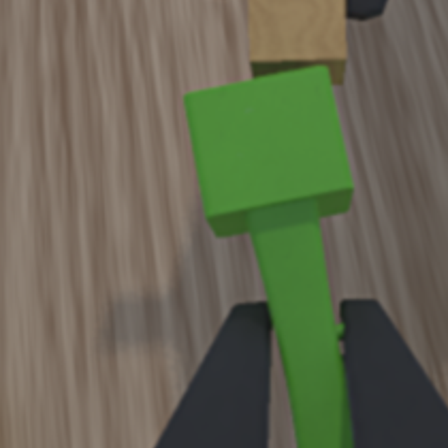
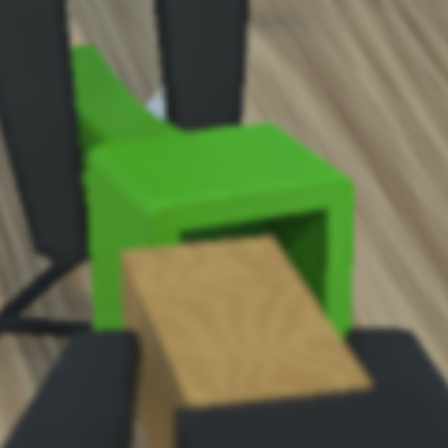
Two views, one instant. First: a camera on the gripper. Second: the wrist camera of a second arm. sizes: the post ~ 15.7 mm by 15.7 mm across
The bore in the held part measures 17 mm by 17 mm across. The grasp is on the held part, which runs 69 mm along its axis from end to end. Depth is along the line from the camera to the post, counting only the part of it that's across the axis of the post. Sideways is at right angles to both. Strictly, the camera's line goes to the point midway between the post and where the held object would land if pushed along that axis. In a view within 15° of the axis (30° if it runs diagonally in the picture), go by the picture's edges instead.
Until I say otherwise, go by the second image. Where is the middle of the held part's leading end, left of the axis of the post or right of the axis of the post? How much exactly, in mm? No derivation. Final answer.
6.3 mm right

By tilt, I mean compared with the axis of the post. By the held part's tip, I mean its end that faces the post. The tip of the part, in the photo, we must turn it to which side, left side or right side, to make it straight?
left

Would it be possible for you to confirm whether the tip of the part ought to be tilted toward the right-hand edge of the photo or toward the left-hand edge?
It ought to be tilted toward the left-hand edge.

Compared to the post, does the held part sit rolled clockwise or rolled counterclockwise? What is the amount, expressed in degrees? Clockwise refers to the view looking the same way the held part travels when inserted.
0 deg

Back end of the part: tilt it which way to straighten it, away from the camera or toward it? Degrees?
Away from the camera, 5°

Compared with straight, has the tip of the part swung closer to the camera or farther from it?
farther

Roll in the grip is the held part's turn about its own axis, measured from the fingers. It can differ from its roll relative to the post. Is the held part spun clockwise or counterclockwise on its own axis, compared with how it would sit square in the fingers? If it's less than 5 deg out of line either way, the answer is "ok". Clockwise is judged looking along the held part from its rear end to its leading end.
ok
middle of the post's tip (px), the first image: [298, 73]
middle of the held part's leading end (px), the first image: [257, 98]
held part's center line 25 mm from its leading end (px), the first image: [287, 243]
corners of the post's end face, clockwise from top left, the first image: [249, 61], [346, 58], [343, 85], [254, 88]
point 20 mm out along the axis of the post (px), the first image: [302, 190]
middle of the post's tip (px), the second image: [198, 314]
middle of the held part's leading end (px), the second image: [254, 293]
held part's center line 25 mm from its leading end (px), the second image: [172, 215]
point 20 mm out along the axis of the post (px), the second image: [162, 246]
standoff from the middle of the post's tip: 4.2 mm
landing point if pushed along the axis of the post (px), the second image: [263, 308]
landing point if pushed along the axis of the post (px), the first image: [257, 75]

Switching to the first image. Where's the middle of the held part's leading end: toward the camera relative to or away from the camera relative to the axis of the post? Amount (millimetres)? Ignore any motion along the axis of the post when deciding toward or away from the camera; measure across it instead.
0.2 mm away
